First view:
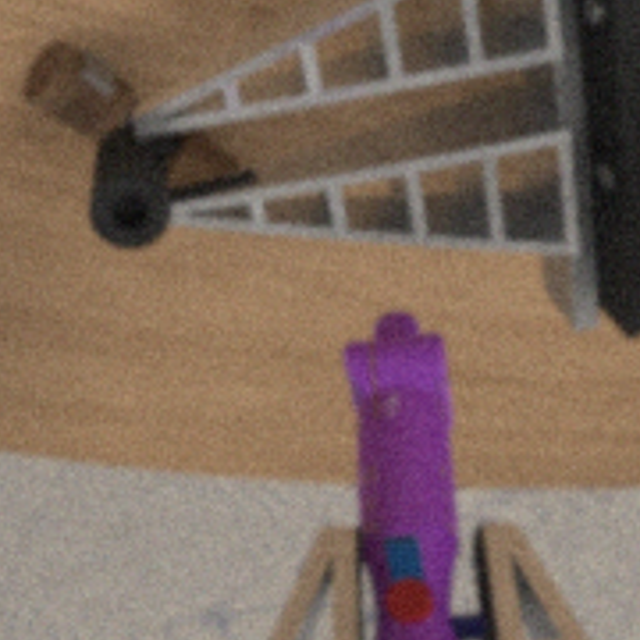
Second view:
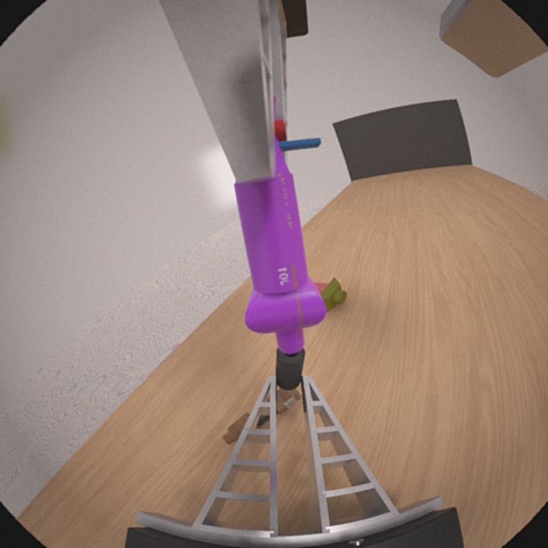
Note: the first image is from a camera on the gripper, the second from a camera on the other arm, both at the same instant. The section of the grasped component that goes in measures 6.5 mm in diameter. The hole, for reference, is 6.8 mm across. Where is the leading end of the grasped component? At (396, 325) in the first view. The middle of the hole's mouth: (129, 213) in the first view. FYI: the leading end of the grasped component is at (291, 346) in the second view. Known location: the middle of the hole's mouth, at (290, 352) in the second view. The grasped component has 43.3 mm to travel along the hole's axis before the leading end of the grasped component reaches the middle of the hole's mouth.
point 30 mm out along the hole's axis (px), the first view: (125, 303)
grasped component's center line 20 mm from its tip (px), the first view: (403, 435)
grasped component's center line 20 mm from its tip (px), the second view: (278, 266)
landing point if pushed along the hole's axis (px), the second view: (282, 422)
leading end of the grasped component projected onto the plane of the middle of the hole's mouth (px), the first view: (345, 194)

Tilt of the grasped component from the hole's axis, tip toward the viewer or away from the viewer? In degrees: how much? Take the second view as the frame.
toward, 9 degrees

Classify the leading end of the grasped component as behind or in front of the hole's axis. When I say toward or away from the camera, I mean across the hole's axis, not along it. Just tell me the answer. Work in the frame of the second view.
in front

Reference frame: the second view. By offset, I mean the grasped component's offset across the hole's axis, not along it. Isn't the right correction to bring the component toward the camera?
No

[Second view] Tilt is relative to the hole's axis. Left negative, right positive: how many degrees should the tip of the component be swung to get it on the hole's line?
-12°

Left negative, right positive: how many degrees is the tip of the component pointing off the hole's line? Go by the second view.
12°

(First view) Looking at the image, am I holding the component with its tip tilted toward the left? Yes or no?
No

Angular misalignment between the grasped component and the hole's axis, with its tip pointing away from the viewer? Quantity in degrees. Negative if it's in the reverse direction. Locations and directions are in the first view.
-11

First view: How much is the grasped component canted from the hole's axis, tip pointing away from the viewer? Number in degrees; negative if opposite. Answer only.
-11
